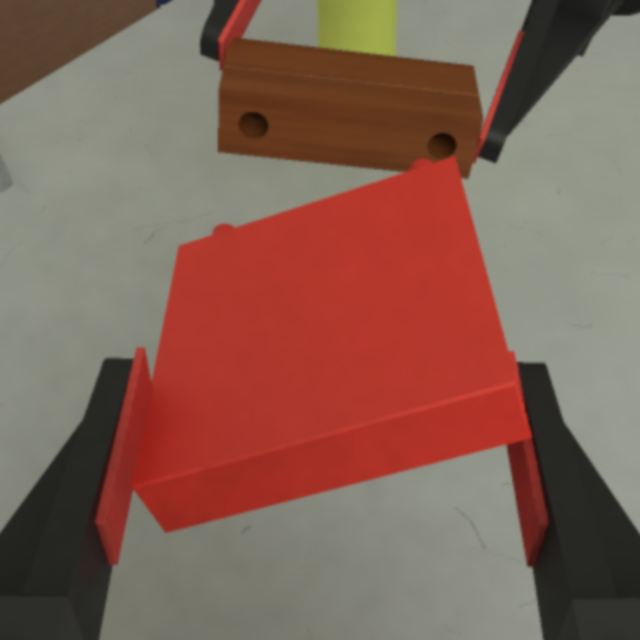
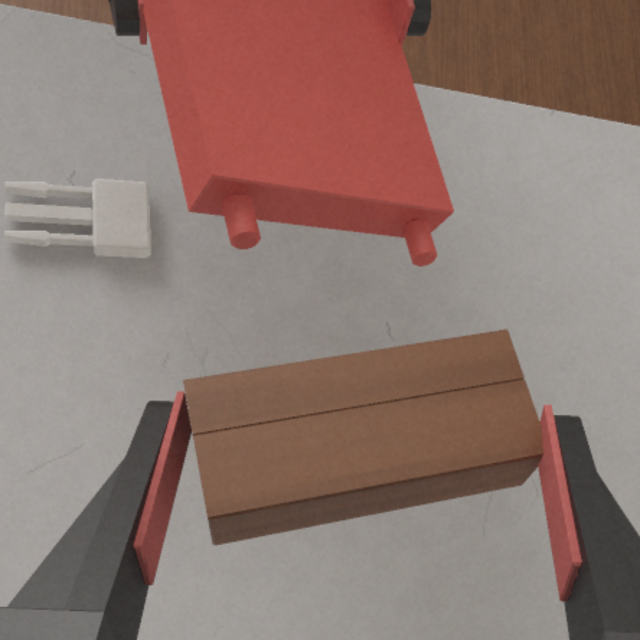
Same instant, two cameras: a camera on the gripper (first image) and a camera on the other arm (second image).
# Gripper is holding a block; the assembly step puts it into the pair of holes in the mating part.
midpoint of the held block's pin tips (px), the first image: (321, 202)
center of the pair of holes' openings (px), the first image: (348, 135)
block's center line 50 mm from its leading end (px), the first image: (326, 362)
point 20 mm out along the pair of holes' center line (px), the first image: (348, 188)
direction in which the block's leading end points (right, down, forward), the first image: [-0.04, -0.66, 0.75]
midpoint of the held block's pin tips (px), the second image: (342, 252)
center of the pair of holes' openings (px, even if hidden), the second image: (347, 374)
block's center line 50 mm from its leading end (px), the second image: (283, 37)
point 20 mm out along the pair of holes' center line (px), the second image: (322, 279)
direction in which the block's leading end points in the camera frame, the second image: [0.25, 0.94, -0.25]
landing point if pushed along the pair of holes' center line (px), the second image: (375, 370)
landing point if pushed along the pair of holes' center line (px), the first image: (324, 134)

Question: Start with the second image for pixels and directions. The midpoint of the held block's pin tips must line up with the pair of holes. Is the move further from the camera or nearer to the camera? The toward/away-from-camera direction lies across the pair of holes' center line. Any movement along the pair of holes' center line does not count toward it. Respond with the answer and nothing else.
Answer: nearer

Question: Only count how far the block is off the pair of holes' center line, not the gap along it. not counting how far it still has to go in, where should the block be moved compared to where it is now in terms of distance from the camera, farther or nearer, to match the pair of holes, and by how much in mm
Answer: nearer, 1.4 mm

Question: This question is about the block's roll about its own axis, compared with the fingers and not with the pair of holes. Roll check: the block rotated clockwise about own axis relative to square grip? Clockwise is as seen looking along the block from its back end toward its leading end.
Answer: no

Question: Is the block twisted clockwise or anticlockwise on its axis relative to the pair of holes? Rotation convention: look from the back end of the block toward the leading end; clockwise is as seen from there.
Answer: anticlockwise

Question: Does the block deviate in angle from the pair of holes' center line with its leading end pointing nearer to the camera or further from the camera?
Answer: further
